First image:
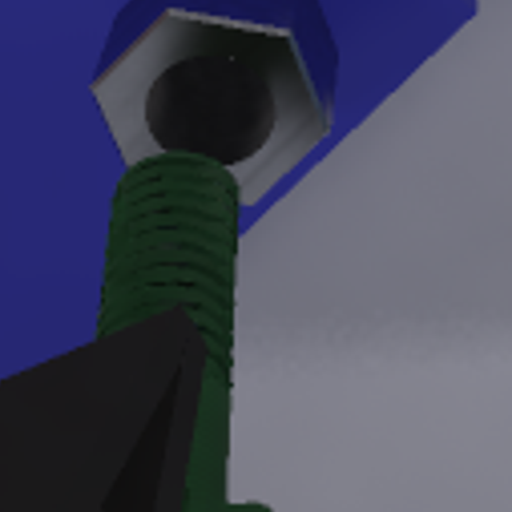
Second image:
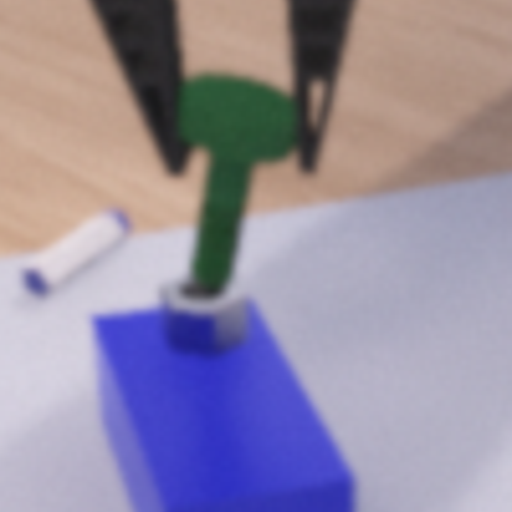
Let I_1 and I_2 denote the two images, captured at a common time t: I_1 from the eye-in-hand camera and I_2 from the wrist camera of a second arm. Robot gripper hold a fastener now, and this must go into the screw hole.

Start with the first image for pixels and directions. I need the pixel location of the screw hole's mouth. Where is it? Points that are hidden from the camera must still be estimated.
(210, 112)
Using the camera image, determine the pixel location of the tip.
(177, 192)
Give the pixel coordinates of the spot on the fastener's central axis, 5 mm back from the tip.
(172, 245)
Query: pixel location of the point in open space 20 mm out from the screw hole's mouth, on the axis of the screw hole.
(168, 290)
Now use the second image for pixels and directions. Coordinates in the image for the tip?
(210, 276)
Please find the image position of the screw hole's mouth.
(202, 290)
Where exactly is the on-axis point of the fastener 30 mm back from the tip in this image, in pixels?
(235, 143)
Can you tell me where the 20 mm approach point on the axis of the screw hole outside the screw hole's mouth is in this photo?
(198, 203)
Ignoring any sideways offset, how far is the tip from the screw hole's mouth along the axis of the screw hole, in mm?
5.2 mm
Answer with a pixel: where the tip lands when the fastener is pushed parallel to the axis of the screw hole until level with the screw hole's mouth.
(211, 298)
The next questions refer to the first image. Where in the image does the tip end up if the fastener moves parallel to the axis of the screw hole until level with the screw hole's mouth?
(187, 150)
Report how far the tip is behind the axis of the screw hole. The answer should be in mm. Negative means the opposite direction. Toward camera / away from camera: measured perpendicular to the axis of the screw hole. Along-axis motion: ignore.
4.1
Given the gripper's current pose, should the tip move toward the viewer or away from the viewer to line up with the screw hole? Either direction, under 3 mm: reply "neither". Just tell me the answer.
toward
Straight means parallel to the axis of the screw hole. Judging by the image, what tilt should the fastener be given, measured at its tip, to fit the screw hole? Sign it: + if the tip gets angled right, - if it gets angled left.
7°
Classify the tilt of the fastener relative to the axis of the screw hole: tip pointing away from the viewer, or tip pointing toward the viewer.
toward
